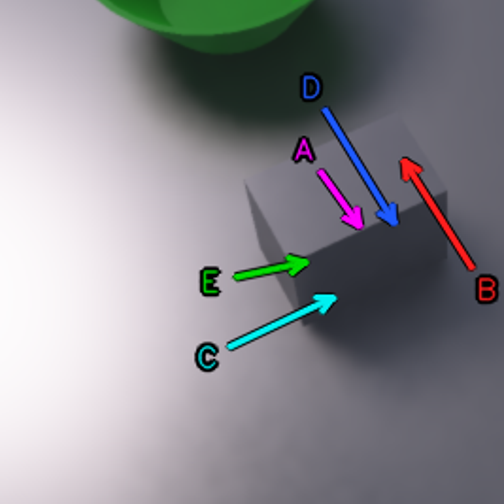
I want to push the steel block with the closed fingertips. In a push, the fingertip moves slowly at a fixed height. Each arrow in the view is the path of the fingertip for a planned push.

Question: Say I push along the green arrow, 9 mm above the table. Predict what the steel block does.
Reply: It slides along with almost no turn.
